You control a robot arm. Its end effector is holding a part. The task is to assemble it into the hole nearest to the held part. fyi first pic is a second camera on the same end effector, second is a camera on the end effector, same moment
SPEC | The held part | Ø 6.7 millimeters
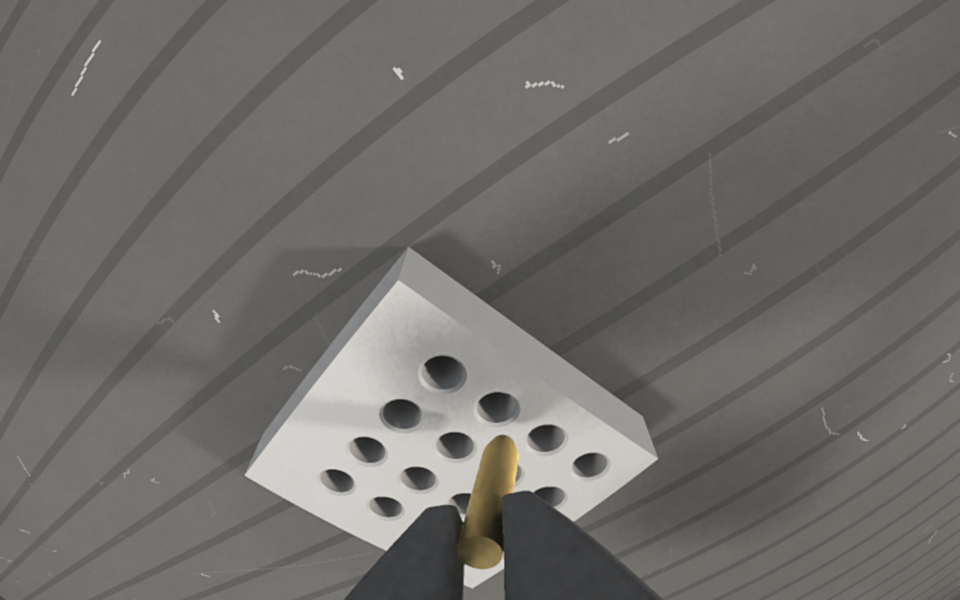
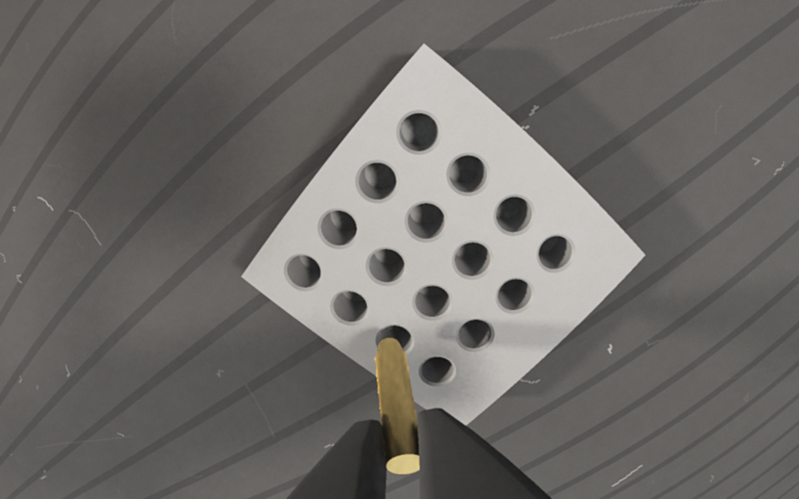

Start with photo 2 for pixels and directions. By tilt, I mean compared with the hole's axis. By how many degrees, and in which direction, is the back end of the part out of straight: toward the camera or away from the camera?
11.3°, away from the camera
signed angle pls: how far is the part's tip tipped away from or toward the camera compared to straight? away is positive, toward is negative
-11.3°
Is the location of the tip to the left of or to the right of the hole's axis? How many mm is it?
left, 1.3 mm
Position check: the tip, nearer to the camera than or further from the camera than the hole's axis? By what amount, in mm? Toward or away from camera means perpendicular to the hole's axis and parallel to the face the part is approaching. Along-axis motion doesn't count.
nearer, 2.9 mm
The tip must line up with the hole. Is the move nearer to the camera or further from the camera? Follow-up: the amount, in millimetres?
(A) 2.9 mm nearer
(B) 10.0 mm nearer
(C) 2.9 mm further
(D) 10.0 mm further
C
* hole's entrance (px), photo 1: [496, 409]
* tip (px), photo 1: [502, 444]
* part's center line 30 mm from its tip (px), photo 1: [480, 547]
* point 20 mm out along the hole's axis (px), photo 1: [500, 483]
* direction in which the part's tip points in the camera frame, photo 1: [0.13, -0.26, 0.96]
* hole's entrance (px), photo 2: [395, 341]
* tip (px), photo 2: [388, 345]
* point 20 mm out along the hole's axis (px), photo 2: [390, 391]
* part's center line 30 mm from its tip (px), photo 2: [404, 459]
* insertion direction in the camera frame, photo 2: [0.03, -0.32, 0.95]
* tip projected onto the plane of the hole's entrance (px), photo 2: [390, 330]
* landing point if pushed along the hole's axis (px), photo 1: [501, 421]
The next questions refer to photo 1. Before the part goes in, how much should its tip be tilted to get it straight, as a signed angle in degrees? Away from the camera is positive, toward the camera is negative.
-12.6°
